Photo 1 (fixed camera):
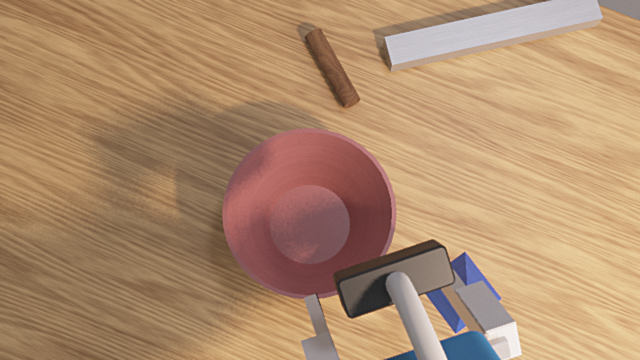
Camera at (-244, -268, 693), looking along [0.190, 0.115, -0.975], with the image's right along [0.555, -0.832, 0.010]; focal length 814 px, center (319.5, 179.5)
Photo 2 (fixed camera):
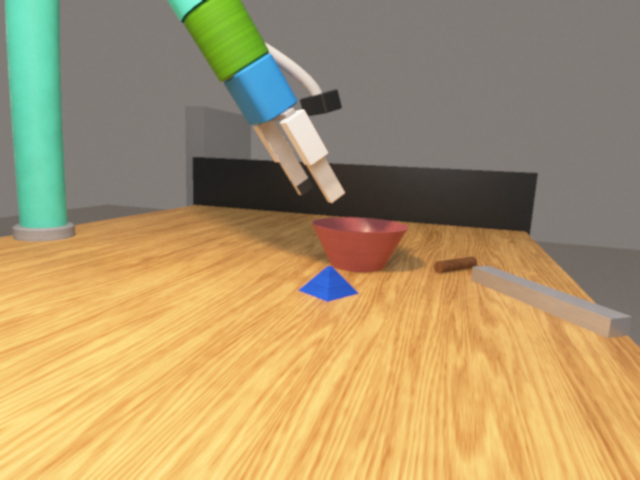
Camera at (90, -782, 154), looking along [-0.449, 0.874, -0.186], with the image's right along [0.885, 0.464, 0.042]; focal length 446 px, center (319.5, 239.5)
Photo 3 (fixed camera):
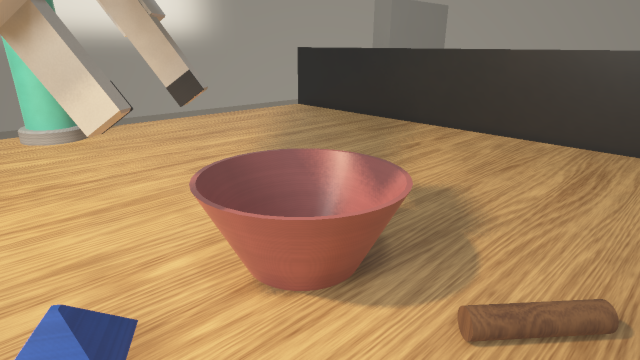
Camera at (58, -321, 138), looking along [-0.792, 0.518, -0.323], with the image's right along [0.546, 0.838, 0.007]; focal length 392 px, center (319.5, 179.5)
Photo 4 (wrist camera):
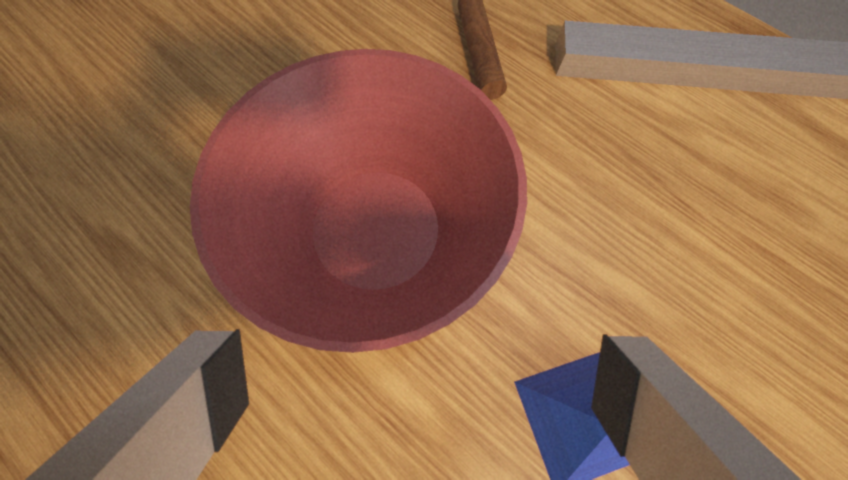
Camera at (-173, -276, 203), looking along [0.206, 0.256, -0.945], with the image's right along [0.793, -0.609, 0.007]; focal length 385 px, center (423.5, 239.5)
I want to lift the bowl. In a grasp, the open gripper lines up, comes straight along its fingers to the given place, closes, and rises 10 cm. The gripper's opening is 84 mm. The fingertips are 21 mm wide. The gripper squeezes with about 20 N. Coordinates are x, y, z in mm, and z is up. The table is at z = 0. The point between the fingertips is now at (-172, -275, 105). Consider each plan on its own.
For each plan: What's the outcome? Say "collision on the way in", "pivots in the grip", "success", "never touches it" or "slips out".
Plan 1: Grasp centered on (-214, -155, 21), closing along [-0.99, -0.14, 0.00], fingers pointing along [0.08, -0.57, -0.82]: collision on the way in
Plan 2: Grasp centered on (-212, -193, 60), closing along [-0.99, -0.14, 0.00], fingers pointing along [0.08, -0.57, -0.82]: pivots in the grip
